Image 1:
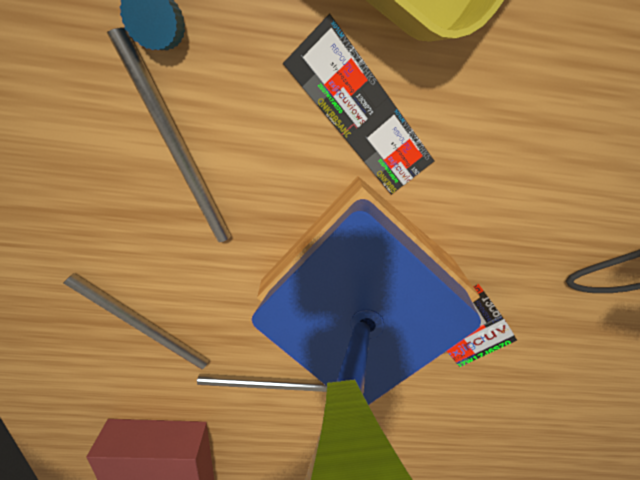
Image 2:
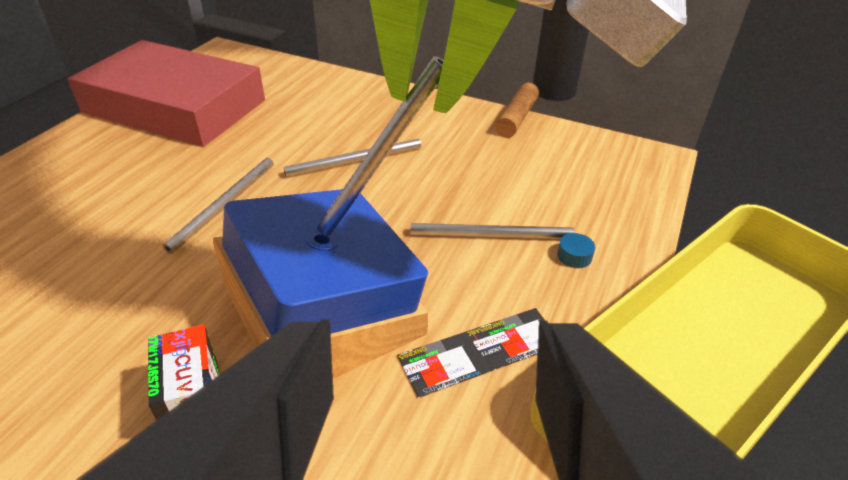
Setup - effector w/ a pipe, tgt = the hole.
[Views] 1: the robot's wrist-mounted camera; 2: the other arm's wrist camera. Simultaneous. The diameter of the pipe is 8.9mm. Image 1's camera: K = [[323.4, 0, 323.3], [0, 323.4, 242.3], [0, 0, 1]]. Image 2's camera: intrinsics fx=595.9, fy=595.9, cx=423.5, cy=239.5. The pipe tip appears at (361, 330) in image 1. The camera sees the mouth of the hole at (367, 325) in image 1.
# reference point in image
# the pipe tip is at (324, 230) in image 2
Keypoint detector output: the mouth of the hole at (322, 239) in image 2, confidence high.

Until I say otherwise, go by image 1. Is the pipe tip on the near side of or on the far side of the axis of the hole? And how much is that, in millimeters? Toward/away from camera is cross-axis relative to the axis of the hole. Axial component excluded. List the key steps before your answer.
Image 1: tip at (361, 330), hole at (367, 325)
Image 2: tip at (324, 230), hole at (322, 239)
Let g be the gap along the axis, d the offset away from image 1's camera, and s the offset to the right in image 1
s ≈ -2.7 mm
In image 1 it looks 3.0 mm out along the axis: 0.57 g + 0.83 d + 0.01 s = 3.0
In image 2 it looks 5.3 mm out along the axis: 0.82 g + 0.19 d - 0.54 s = 5.3
Solving: g = 4.6 mm, d = 0.5 mm
So: Far side, 0.5 mm

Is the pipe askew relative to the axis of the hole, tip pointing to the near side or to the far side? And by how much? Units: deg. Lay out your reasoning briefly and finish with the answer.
If it were straight, the pipe would be seen about 35° from end-on
It's seen about 15° from end-on
Its tail end leans 35 - 15 = 20° to the near side, so its tip points to the far side
So: Far side, 20°

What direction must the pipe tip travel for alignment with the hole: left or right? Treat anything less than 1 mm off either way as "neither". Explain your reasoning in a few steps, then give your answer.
Tip at (361, 330), hole at (367, 325)
Gap along the axis ≈ 4.6 mm
Pushed straight in, it lands at (362, 325)
Its miss has a component of 5.0 px left
Scale that way ≈ 1.88 px/mm
Offset = 5.0 / 1.88 = 2.7 mm
So: Right
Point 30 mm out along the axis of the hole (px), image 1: (364, 363)
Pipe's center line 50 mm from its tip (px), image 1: (354, 365)
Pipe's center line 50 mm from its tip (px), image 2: (368, 166)
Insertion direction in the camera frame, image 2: [-0.23, 0.81, 0.54]
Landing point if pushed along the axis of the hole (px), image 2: (323, 236)

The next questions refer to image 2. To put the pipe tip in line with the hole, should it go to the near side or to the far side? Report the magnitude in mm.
Near side, 2.7 mm

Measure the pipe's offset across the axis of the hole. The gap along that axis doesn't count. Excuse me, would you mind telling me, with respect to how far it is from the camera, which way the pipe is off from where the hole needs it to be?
Too far from the camera
